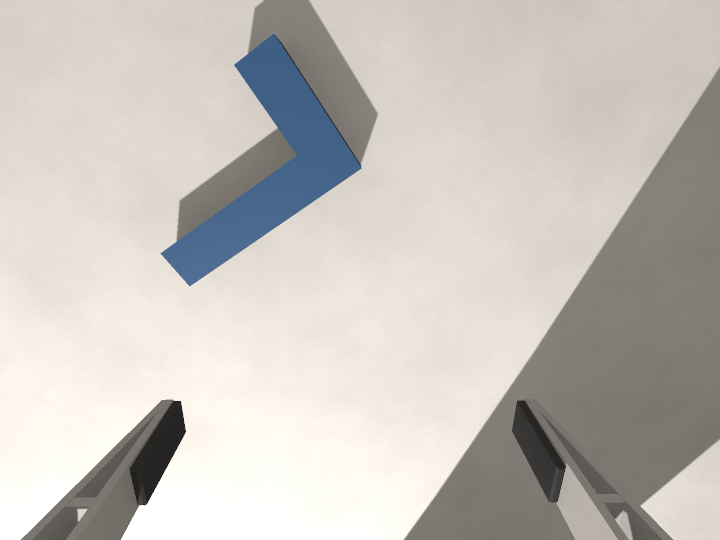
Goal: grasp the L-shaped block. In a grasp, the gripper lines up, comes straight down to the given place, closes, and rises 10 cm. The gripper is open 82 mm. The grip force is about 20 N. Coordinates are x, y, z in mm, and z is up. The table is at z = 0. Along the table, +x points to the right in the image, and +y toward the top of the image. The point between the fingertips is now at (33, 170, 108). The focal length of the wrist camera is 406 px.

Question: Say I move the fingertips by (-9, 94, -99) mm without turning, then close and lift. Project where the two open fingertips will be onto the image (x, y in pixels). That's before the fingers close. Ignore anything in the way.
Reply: (224, 54) and (429, 58)

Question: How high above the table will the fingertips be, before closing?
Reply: 9 mm

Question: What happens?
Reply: It slips out as the fingers close.

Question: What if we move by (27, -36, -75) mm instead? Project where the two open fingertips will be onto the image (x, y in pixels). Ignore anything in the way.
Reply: (320, 369) and (500, 369)

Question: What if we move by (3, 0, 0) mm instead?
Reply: (198, 415) and (527, 414)

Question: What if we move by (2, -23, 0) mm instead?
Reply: (204, 486) and (510, 484)

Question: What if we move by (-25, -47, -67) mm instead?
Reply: (202, 401) and (388, 400)

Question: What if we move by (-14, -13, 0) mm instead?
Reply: (134, 456) and (452, 455)

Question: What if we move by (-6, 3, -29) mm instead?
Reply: (199, 345) and (461, 346)
